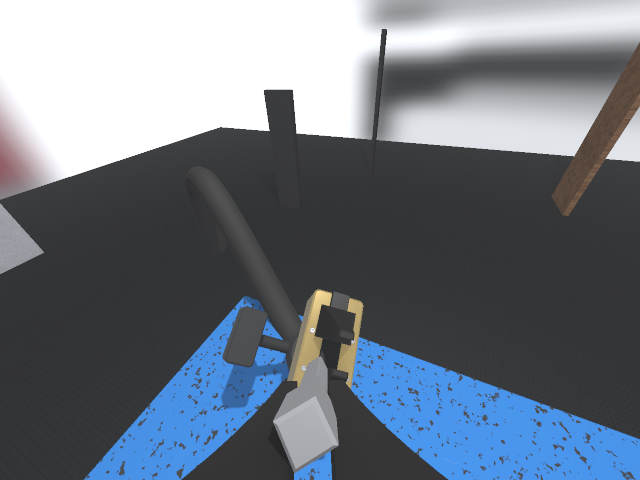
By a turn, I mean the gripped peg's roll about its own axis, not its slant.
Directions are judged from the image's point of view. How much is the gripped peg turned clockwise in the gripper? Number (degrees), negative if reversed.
-27
